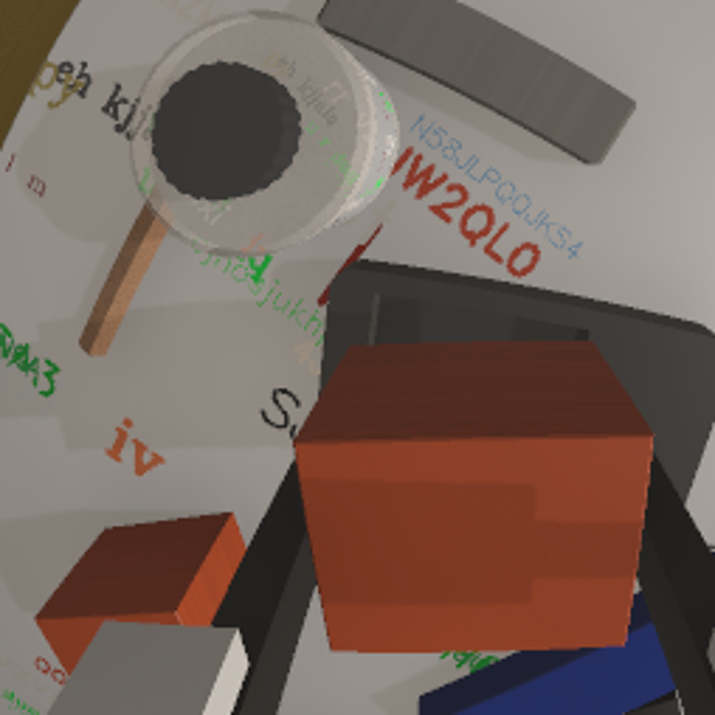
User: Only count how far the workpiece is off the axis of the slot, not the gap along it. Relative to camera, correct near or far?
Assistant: Near
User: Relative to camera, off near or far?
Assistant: Far
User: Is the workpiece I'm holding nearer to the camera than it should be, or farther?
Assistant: It's farther than it should be.
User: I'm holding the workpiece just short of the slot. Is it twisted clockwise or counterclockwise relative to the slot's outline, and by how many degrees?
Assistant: Counterclockwise, 11 degrees.
